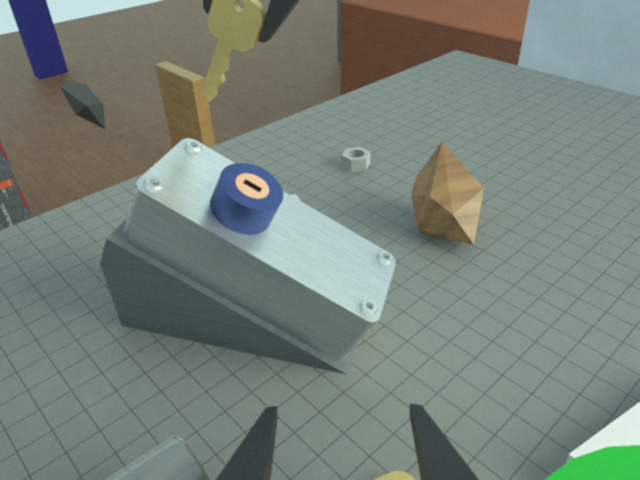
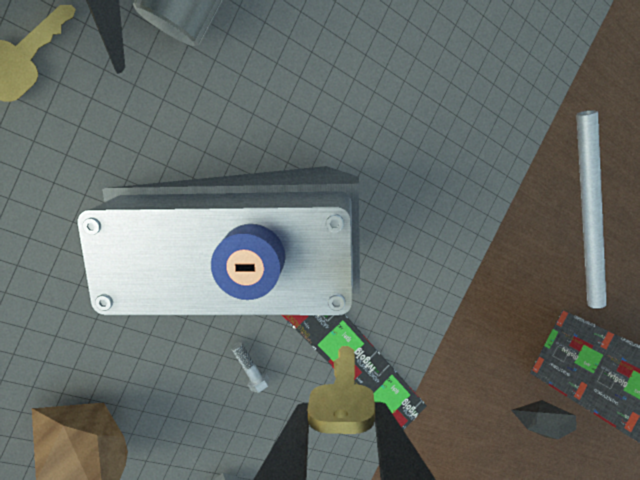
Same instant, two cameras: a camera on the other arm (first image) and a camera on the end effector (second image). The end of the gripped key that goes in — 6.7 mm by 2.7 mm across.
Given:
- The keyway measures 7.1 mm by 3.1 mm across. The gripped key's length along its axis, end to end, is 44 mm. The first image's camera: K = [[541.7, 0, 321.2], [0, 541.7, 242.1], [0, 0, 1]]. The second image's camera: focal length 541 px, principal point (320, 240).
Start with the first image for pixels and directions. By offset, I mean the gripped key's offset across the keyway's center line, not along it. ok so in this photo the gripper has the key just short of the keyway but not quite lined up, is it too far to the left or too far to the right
too far to the left
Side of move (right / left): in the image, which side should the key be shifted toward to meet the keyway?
Right
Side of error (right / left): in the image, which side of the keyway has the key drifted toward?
Left
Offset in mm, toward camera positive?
-35.6 mm
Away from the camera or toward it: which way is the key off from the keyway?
away
